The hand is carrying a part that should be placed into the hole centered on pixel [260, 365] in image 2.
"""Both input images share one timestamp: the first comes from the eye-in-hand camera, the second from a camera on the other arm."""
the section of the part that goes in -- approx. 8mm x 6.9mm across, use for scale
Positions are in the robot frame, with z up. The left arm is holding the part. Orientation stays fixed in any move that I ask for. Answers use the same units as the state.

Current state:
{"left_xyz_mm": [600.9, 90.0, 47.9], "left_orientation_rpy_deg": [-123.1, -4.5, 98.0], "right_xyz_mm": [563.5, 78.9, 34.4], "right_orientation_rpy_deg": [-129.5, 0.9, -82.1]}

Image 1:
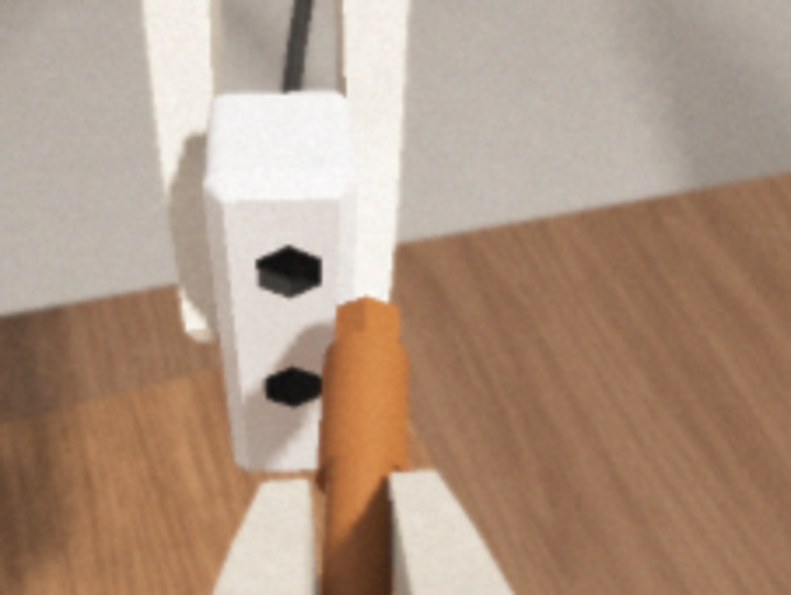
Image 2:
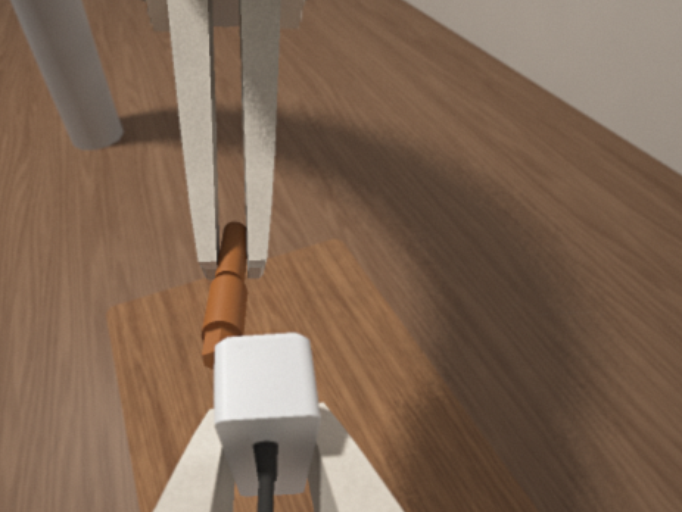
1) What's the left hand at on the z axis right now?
47.9
